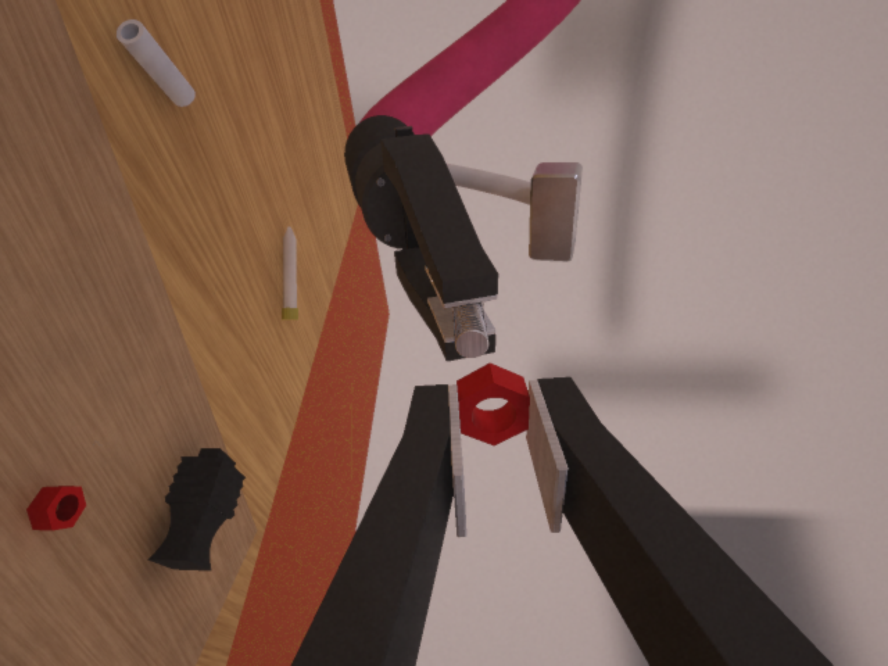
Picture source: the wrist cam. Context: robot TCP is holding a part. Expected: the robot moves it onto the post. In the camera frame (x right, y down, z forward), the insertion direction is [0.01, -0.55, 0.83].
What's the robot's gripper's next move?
Tilt the part's tail end 2° farther from the camera, pivoting on its leading end. Shift the part 4 mm left and 1 mm closer to the camera. Then guide it straight on.
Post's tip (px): [471, 344]
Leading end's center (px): [489, 393]
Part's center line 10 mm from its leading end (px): [493, 415]
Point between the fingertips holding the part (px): [492, 411]
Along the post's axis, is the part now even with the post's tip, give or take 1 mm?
No
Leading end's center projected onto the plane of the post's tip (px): [482, 345]
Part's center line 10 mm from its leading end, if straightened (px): [493, 416]
